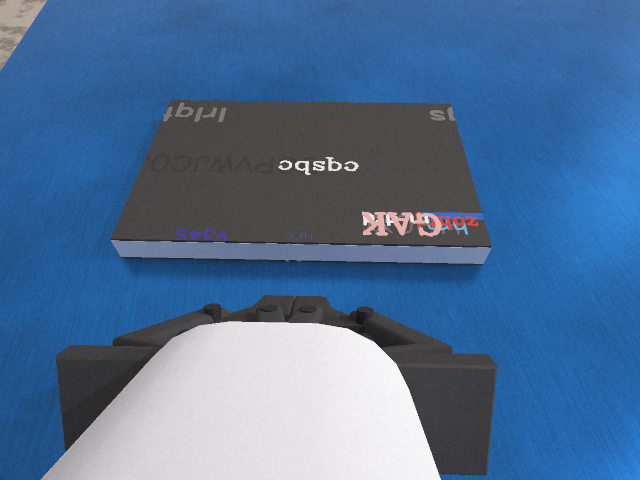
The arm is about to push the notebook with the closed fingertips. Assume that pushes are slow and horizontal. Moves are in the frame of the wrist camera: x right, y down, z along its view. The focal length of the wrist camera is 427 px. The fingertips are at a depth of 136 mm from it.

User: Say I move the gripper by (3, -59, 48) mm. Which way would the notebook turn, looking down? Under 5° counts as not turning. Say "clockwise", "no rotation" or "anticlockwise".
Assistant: no rotation

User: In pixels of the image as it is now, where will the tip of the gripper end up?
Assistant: (308, 164)

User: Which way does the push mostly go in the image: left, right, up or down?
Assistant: up

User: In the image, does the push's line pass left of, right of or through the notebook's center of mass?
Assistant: Through it

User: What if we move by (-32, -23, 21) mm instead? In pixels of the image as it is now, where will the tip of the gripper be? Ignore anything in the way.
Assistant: (210, 247)
